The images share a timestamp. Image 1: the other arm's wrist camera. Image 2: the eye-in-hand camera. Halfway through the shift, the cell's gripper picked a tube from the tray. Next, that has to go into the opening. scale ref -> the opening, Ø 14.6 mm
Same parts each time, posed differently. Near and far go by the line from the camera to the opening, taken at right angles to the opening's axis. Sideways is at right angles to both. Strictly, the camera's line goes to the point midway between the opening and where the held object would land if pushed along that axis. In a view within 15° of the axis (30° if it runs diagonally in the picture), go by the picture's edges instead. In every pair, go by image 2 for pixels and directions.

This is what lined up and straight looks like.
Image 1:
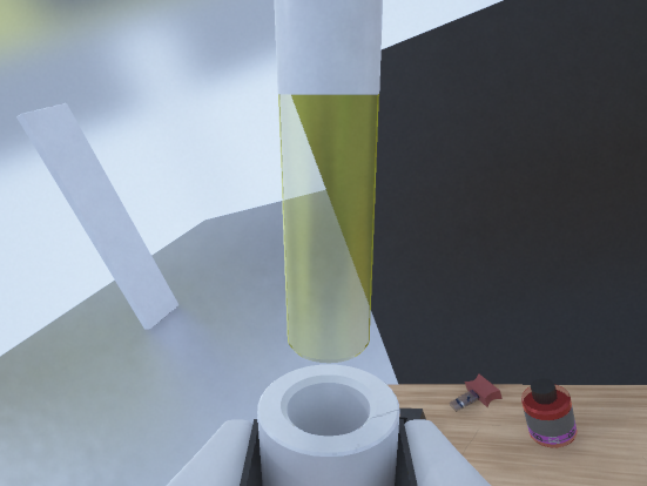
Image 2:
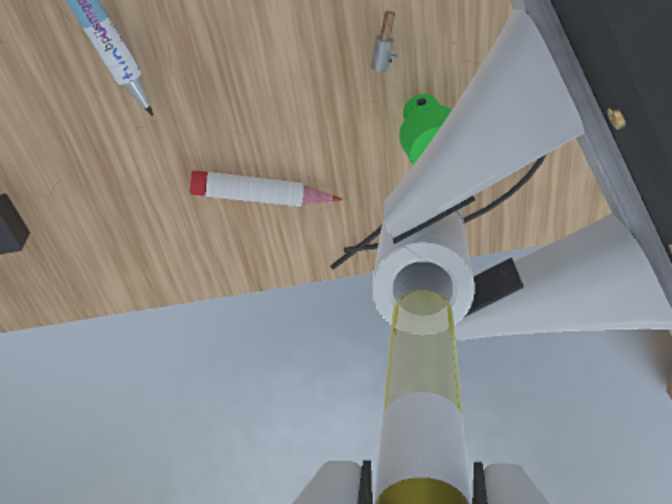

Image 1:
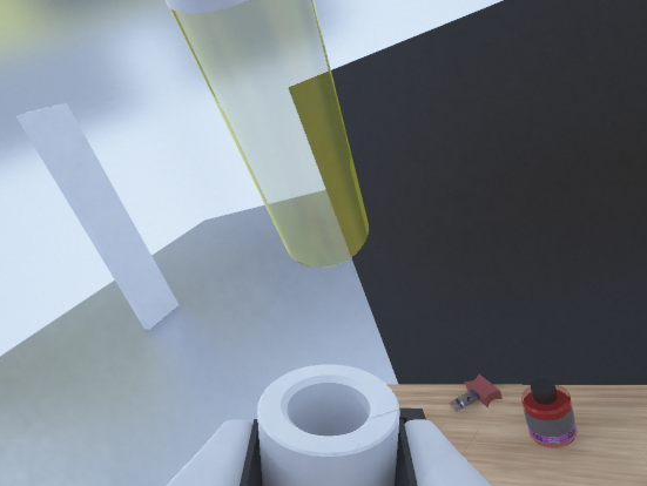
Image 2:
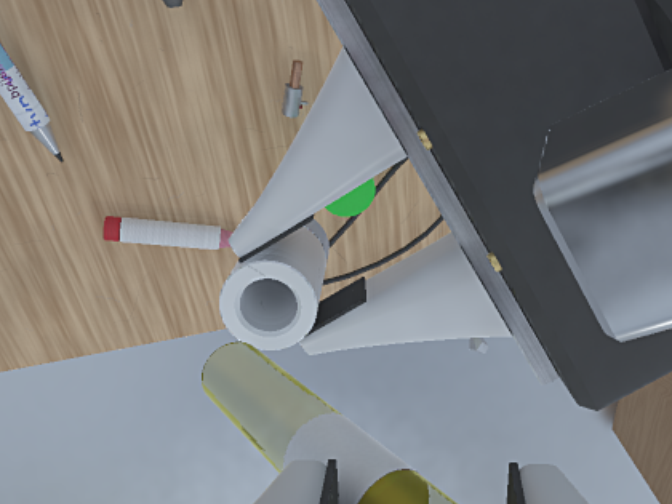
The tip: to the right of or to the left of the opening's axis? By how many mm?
Left, 2 mm
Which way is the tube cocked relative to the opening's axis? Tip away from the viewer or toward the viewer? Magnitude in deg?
Away, 19°

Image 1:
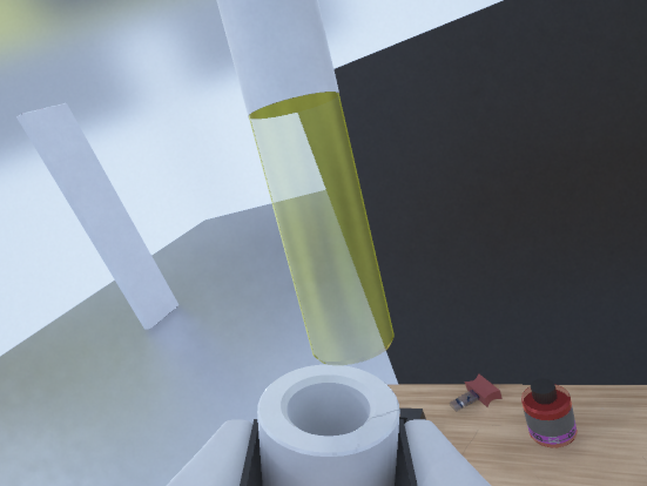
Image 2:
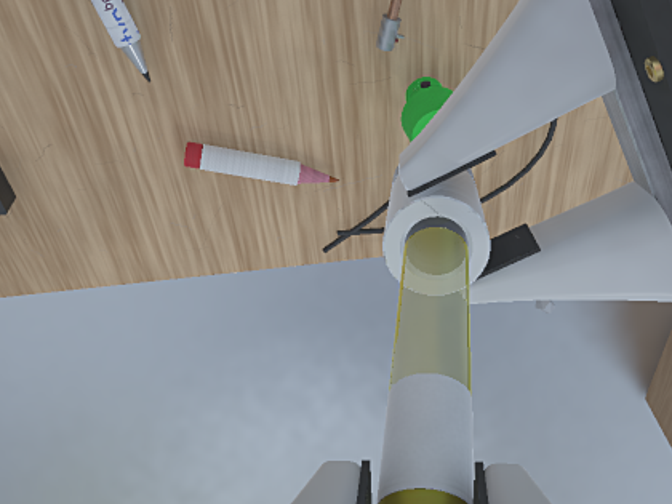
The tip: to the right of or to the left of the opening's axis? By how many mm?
0 mm
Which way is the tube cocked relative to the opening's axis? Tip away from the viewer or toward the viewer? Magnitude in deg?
Toward, 17°

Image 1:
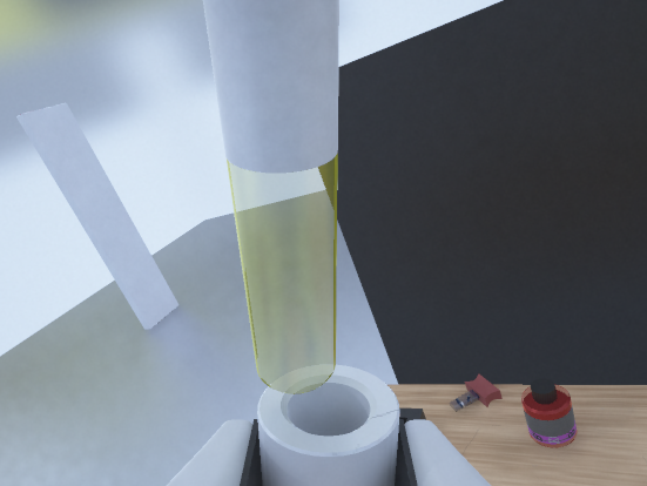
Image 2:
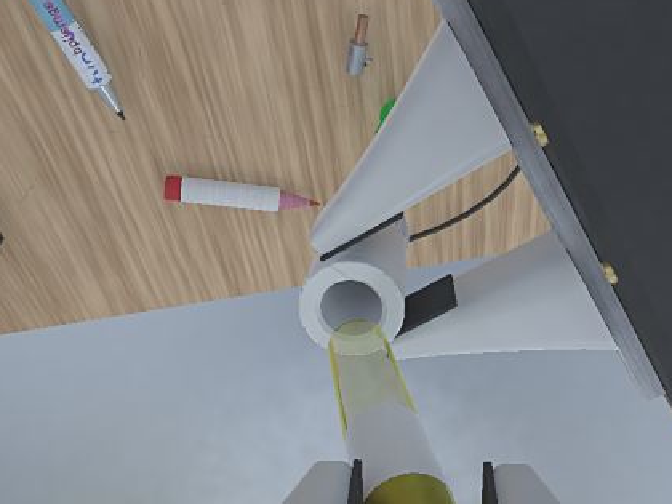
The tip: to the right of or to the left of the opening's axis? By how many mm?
Right, 3 mm
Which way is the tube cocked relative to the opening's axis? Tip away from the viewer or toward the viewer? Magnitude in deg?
Away, 10°
